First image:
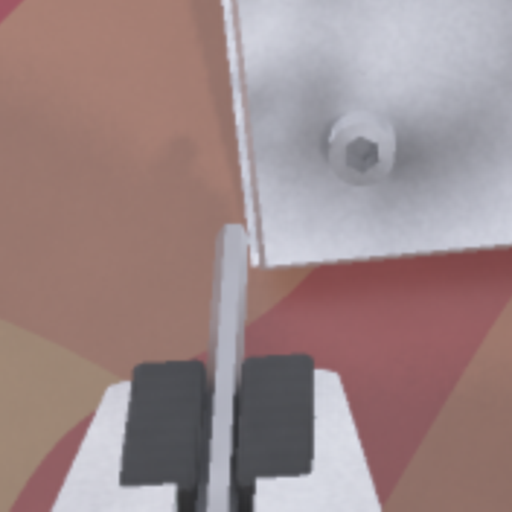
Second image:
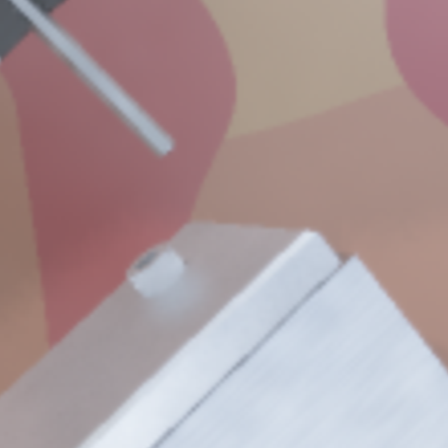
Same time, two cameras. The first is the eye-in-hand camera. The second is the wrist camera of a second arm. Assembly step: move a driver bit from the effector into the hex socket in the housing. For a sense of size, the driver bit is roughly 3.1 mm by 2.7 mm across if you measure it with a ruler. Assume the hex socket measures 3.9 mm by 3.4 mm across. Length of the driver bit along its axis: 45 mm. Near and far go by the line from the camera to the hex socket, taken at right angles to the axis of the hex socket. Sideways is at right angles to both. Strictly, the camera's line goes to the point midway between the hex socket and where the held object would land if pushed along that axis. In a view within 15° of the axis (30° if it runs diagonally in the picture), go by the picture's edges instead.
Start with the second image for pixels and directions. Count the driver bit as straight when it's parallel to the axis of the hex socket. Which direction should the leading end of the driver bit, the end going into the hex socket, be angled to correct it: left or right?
left

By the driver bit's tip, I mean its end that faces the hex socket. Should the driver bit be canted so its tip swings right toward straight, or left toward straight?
Left

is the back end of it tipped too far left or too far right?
left

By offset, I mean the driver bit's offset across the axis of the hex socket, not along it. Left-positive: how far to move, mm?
11 mm

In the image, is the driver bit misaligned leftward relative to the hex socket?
No

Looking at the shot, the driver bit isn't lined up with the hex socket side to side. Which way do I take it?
Left

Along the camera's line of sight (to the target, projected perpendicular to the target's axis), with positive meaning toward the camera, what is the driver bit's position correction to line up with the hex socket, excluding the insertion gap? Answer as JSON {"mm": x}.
{"mm": 7}

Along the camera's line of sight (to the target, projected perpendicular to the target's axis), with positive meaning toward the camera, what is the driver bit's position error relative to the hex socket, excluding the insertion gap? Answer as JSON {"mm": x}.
{"mm": -7}

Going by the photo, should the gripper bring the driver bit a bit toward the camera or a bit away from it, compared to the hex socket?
A bit toward the camera, 7 mm.

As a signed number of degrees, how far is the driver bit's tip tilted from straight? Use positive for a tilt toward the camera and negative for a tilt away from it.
+7°

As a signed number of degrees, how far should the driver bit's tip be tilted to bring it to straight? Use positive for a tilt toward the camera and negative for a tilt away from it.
-7°

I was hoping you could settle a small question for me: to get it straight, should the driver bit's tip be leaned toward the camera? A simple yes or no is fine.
No
